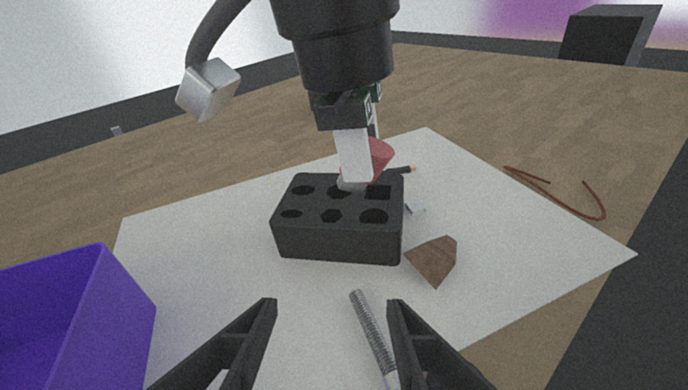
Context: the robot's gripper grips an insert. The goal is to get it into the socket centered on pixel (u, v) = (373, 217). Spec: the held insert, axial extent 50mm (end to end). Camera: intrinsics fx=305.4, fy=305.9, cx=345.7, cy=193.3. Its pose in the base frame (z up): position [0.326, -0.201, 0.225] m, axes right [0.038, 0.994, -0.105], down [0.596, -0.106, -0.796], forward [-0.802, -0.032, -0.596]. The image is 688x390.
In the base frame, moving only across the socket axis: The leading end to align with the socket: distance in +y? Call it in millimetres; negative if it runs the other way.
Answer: +18.1
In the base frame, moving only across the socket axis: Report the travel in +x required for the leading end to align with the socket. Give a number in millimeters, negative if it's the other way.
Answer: +5.9
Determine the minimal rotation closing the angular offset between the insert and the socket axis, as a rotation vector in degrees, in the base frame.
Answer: [27, -19, 0]
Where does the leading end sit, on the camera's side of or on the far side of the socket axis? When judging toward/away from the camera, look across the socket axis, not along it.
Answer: far side
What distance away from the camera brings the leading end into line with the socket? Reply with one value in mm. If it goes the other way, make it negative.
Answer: -5.5
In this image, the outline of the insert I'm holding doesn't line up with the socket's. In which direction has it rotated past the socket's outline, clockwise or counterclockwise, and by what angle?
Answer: Counterclockwise, 13°.
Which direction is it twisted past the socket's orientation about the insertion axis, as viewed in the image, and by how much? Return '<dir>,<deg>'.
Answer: counterclockwise,13
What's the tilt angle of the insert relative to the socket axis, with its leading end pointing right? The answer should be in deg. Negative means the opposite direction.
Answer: -27
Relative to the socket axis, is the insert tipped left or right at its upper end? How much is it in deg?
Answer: right, 27 degrees
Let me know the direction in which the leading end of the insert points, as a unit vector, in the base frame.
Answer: [-0.31, -0.44, -0.84]
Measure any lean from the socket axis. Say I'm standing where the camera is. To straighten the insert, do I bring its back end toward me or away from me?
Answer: Away
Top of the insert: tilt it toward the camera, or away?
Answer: Away
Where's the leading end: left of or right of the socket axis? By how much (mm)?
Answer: left, 18.2 mm
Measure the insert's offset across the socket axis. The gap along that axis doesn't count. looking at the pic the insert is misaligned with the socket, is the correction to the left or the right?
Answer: to the right
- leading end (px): [349, 185]
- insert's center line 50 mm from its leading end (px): [375, 147]
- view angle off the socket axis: 49 degrees
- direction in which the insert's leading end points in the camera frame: [-0.37, 0.53, 0.77]
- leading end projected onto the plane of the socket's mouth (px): [353, 215]
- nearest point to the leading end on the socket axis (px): [371, 187]
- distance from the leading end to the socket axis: 19.0 mm
